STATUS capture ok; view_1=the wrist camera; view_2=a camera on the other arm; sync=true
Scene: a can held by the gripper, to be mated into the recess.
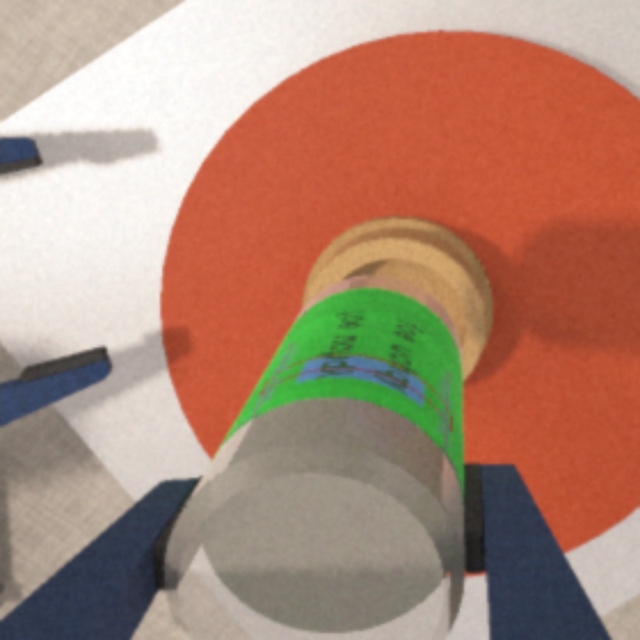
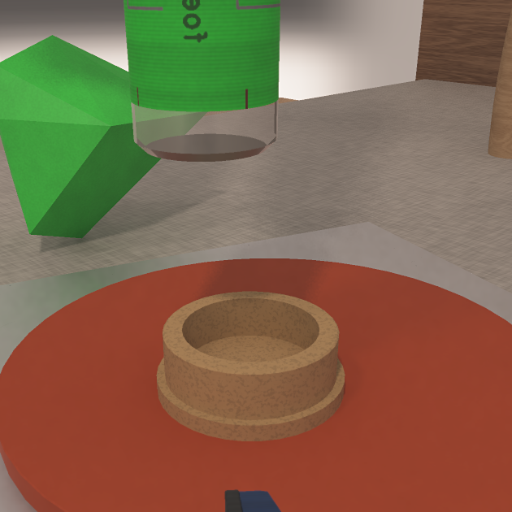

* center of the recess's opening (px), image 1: [395, 327]
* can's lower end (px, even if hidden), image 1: [376, 354]
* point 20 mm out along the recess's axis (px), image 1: [387, 359]
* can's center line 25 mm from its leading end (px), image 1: [359, 416]
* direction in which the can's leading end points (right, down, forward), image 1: [-0.07, -0.23, 0.97]
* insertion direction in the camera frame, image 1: [-0.07, -0.23, 0.97]
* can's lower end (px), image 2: [206, 146]
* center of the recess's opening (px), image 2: [250, 327]
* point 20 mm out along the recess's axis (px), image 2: [250, 246]
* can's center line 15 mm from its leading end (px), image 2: [204, 70]
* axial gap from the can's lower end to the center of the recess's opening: 4.17 cm
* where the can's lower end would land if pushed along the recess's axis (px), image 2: [210, 325]
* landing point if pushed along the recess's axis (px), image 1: [394, 287]
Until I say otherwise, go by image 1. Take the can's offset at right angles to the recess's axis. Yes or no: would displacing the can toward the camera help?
No
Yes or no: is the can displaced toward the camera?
Yes
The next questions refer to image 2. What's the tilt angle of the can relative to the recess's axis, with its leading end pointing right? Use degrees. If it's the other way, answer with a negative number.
0.0
